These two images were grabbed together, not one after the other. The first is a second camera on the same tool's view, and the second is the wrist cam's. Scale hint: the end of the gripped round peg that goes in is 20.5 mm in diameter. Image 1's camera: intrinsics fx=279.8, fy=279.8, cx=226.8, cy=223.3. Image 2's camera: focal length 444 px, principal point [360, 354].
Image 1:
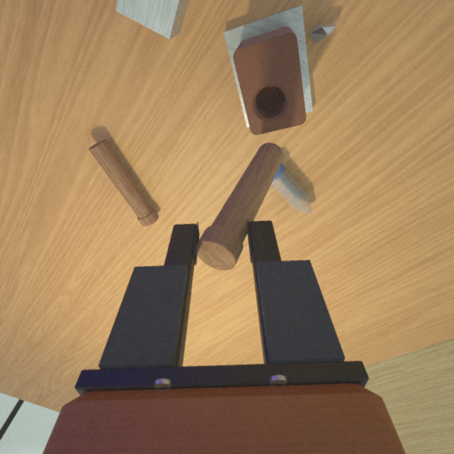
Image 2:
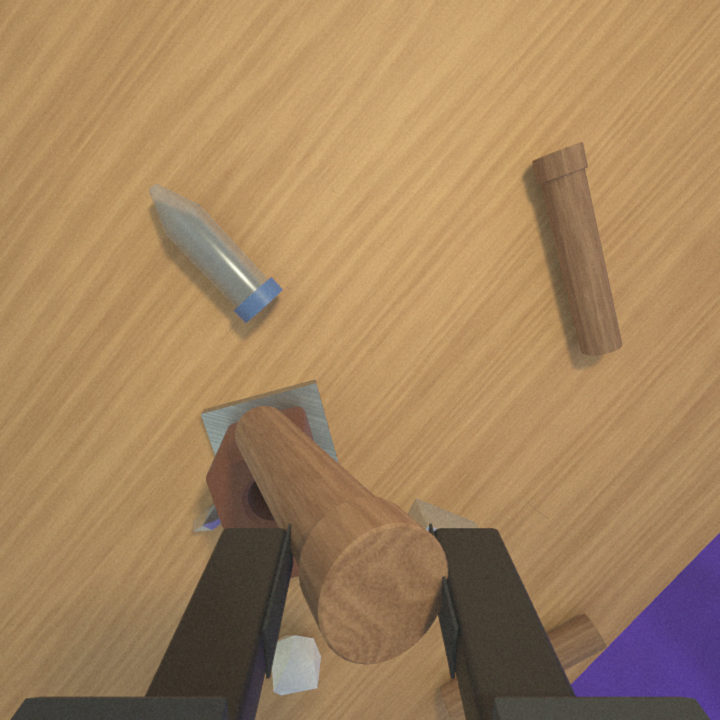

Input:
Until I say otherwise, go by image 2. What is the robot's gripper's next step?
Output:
Tilt the gripped round peg's rear end 15° left and 9° away from the camera, pivoting on its leading end. Move the gripped round peg 8.7 mm right and 33.6 mm away from the camera. Then slide it straight in.
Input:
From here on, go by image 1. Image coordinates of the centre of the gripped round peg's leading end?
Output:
[270, 154]
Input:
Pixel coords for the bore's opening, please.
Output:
[270, 103]
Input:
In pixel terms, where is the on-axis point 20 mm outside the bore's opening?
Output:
[270, 112]
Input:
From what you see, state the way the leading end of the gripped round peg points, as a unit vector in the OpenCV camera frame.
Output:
[0.38, -0.67, 0.64]
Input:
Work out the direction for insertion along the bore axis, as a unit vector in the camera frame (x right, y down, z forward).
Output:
[0.11, -0.62, 0.77]
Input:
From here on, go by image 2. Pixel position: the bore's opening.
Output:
[274, 499]
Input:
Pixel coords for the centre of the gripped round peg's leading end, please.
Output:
[262, 432]
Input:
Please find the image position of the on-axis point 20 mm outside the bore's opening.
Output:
[270, 527]
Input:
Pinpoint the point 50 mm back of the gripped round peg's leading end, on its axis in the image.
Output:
[297, 477]
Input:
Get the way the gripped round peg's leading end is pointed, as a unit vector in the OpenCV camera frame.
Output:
[-0.39, -0.09, 0.91]
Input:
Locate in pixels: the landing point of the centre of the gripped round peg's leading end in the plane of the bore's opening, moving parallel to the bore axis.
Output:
[265, 421]
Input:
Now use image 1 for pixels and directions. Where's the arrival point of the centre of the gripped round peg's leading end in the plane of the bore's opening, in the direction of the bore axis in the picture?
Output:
[270, 148]
